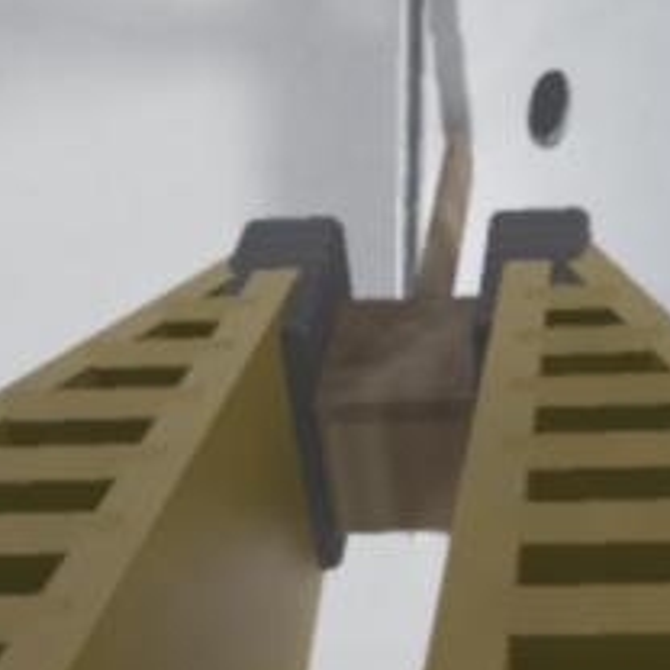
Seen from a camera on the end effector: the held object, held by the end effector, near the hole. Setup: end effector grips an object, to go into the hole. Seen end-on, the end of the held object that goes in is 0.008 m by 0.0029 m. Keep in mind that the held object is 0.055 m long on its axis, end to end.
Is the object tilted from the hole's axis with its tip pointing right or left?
right
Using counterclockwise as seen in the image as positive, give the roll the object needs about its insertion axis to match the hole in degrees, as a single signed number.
-7
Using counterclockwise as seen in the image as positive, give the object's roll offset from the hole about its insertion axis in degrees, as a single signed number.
7
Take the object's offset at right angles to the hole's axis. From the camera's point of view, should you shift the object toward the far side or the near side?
The near side
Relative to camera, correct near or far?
Near
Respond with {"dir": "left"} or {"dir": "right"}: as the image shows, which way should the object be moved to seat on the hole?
{"dir": "right"}
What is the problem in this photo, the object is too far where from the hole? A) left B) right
A
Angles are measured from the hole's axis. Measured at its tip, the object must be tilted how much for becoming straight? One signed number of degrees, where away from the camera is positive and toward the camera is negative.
-19°
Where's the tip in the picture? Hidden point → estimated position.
(459, 161)
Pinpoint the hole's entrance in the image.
(549, 110)
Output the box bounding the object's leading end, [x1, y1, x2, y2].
[449, 128, 469, 193]
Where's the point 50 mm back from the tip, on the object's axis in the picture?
(407, 436)
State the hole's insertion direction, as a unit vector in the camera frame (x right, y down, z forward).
[-0.14, -0.80, 0.58]
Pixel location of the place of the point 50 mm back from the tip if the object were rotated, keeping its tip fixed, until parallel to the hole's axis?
(534, 571)
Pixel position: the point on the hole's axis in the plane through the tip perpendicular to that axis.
(551, 118)
